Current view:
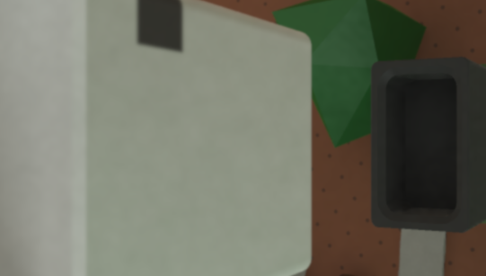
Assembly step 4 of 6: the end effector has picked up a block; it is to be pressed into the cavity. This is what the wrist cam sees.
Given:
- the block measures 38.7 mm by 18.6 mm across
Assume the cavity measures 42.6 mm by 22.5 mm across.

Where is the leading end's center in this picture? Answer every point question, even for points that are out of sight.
[265, 151]

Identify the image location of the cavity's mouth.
[418, 144]

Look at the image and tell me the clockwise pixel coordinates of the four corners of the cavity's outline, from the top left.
[383, 74], [454, 71], [454, 218], [383, 214]

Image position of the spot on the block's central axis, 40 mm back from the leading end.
[54, 159]

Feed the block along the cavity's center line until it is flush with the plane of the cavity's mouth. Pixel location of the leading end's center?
[424, 145]

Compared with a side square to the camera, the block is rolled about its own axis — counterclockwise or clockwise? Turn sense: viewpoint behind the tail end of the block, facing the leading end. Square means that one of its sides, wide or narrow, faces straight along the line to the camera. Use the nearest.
Clockwise

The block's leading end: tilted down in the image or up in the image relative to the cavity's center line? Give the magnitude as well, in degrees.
0°

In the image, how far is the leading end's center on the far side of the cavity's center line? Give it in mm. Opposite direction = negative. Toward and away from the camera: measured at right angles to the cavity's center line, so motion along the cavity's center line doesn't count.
-1.9

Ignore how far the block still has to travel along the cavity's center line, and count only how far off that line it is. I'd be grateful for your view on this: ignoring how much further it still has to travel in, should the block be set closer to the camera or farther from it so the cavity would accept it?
farther

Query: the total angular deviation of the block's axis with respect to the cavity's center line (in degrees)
0°
